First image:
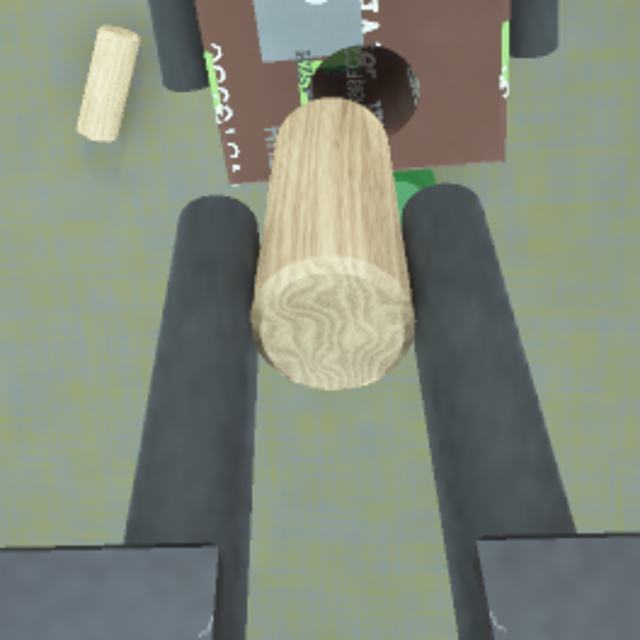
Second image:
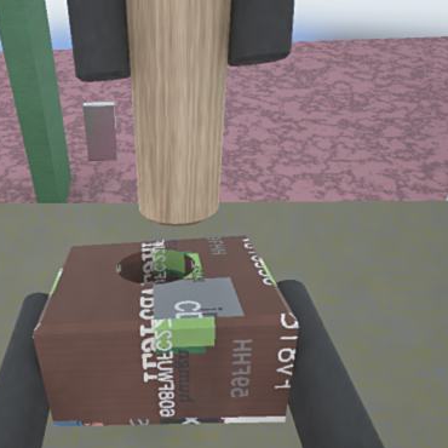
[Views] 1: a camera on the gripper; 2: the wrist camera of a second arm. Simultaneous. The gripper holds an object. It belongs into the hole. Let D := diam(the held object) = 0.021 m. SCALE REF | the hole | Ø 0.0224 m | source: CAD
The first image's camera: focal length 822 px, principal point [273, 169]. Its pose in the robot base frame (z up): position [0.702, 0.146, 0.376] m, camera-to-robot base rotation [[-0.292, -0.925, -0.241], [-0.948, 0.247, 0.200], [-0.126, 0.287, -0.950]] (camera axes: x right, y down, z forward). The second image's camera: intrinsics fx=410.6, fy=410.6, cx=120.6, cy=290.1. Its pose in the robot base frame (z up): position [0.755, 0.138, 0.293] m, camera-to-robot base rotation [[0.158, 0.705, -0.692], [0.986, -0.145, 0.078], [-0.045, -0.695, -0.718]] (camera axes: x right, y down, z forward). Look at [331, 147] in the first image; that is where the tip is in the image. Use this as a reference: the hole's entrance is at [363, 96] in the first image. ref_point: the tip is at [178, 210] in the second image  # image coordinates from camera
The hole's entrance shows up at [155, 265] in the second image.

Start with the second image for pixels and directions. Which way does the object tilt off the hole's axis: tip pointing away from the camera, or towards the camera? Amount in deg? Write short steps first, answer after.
If it were straight, the object would be seen about 72° from end-on
It's seen about 64° from end-on
Its tail end leans 72 - 64 = 8° towards the camera, so its tip points away from the camera
Answer: 8 degrees away
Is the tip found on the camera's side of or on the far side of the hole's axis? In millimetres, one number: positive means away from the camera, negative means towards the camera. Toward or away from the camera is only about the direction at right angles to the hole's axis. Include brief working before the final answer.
The second image: tip at [178, 210], hole at [155, 265]
The first image: tip at [331, 147], hole at [363, 96]
Let g be the gap along the axis, d the offset away from the second image's camera, and s the offset to the right in the second image
s ≈ 6.8 mm
In the second image it looks 14.4 mm out along the axis: 0.9 g + 0.43 d - 0.01 s = 14.4
In the first image it looks 8.8 mm out along the axis: 0.47 g + 0.88 d - 0.05 s = 8.8
Solving: g = 14.9 mm, d = 2.4 mm
Answer: 2.4
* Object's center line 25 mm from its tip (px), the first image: [331, 212]
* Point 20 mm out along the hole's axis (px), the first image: [369, 148]
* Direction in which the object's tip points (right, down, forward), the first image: [0.06, -0.44, 0.90]
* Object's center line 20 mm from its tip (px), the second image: [178, 134]
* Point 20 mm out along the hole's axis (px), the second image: [151, 196]
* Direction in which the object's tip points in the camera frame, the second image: [0.08, 0.80, 0.59]
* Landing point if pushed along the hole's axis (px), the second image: [179, 260]
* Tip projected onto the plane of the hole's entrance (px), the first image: [329, 108]
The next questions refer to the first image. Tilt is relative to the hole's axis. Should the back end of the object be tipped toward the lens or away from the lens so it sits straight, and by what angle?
Away from the lens, 7°
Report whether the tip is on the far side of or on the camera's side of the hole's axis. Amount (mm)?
2.2 mm to the far side
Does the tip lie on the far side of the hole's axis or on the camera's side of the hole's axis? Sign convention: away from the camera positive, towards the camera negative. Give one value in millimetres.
2.2
